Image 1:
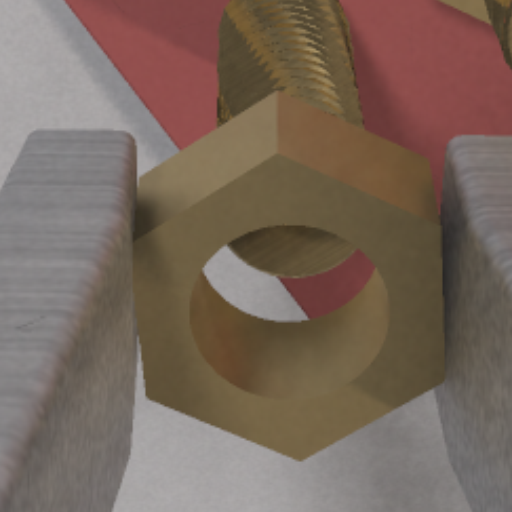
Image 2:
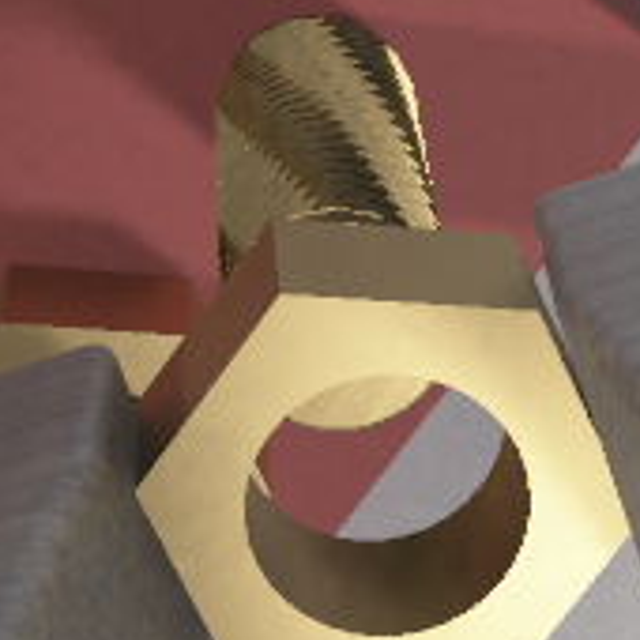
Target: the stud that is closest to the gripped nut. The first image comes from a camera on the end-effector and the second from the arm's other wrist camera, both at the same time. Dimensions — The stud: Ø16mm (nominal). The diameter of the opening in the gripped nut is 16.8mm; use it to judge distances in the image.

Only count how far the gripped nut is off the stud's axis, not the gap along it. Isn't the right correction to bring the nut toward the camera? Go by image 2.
Yes
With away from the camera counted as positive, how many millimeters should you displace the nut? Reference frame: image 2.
-2.1 mm
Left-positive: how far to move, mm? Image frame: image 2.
1.3 mm
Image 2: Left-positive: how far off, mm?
-1.3 mm
